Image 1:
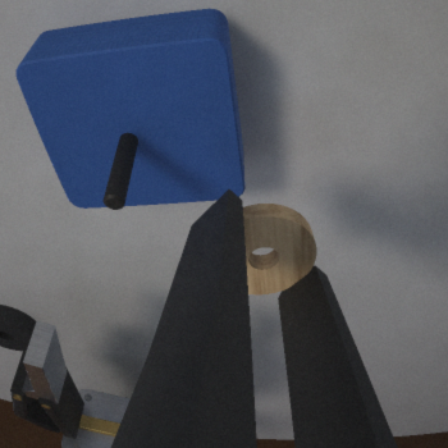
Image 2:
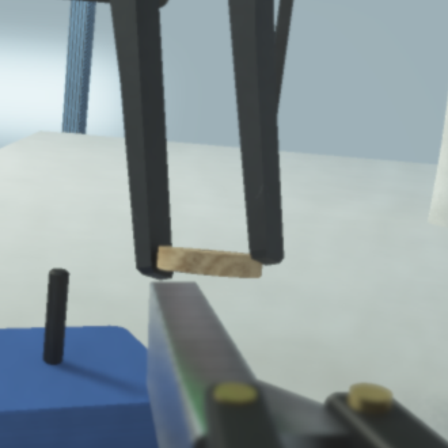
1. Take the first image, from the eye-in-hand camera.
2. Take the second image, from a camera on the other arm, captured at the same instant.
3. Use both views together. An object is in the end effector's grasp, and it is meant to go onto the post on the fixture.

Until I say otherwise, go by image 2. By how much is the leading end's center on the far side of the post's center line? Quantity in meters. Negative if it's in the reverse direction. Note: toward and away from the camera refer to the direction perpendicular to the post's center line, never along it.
0.000

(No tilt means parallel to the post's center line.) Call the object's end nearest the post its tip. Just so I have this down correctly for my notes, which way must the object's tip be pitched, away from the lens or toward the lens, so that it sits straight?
Away

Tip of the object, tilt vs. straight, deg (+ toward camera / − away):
10°

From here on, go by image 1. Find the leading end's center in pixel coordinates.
(261, 244)

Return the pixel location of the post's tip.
(113, 204)

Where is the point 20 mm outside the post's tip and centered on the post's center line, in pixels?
(100, 262)

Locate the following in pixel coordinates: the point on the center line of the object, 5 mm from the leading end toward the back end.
(263, 255)

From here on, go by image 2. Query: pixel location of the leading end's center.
(208, 272)

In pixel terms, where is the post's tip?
(59, 270)

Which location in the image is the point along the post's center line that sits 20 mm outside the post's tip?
(64, 202)

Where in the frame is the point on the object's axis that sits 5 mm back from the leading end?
(210, 255)

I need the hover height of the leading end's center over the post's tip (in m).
0.004 m

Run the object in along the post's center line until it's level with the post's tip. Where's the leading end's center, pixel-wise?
(207, 284)

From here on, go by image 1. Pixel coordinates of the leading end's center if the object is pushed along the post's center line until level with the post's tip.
(261, 234)

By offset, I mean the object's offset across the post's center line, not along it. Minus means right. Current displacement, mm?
-42 mm

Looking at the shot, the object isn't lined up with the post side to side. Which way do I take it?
Left
